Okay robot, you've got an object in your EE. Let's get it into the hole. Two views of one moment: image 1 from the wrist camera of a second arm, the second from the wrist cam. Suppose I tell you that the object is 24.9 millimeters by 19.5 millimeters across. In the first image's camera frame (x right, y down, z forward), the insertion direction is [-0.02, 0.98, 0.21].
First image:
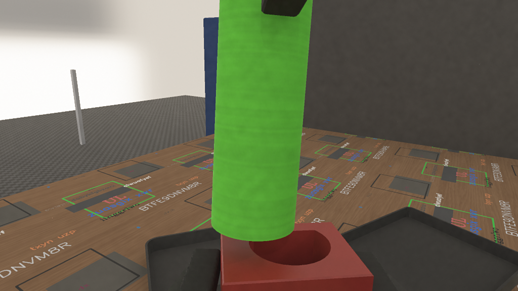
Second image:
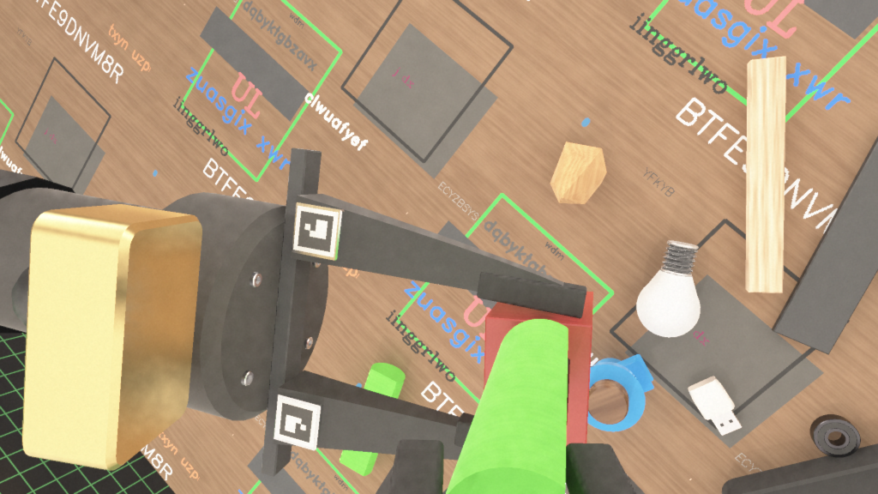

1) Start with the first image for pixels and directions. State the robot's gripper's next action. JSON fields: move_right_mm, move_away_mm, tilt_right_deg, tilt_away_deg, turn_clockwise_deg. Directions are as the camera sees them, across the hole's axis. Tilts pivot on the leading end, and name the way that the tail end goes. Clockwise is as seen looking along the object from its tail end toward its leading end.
{"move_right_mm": 11.3, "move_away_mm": 2.6, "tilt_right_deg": -2, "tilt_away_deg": -3, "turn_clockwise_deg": 0}
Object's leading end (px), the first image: (252, 222)
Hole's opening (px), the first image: (289, 242)
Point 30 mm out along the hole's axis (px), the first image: (293, 148)
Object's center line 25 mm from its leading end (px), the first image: (257, 140)
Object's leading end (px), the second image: (541, 360)
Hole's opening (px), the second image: (544, 389)
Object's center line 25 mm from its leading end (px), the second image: (536, 397)
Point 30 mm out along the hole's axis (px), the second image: (533, 433)
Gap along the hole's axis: 7.3 mm
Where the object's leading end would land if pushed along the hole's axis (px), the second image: (543, 352)
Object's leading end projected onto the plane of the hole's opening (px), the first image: (252, 244)
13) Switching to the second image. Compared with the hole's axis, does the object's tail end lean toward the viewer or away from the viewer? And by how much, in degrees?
2° away
